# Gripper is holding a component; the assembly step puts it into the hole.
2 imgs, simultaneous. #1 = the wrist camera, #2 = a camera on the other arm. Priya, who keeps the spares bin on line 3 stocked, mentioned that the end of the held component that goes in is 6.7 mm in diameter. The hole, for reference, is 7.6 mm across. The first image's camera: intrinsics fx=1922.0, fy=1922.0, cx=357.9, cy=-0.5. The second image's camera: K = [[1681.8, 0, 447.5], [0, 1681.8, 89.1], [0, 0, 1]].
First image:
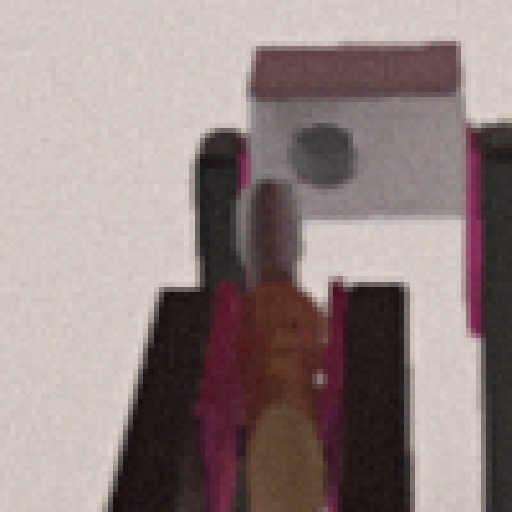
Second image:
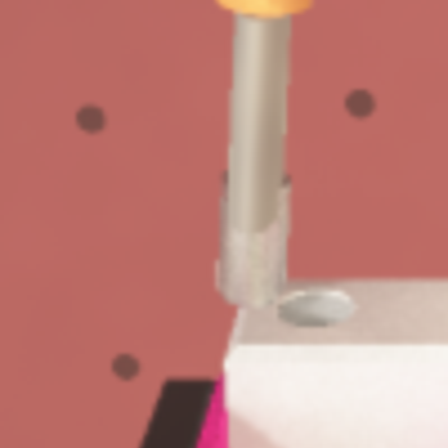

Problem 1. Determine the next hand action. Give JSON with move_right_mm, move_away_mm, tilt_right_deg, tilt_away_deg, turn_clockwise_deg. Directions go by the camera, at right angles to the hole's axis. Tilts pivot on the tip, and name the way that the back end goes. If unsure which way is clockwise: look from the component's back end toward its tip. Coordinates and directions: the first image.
{"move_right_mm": 5.3, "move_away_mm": -4.8, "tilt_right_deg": -5, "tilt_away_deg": 1, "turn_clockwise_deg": 0}
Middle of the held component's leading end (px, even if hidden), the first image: [268, 202]
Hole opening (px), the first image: [323, 155]
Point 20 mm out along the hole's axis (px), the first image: [317, 227]
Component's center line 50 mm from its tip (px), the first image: [283, 425]
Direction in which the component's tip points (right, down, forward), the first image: [-0.07, -0.27, 0.96]
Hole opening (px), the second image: [315, 307]
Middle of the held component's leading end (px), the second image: [251, 294]
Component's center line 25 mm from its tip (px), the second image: [261, 57]
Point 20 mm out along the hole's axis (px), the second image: [309, 125]
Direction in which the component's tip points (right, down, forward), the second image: [-0.08, 0.93, 0.35]
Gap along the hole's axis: 3.6 mm
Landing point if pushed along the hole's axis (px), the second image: [252, 326]
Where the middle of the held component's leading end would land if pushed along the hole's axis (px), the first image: [270, 190]
